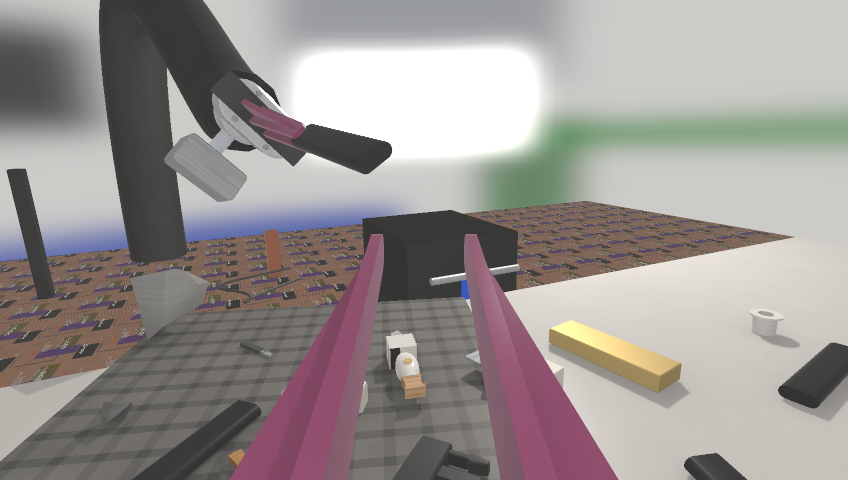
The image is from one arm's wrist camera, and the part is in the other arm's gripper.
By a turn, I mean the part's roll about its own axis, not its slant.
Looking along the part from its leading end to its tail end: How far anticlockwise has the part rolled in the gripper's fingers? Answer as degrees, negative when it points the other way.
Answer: -11

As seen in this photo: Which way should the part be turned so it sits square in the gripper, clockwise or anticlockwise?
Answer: anticlockwise
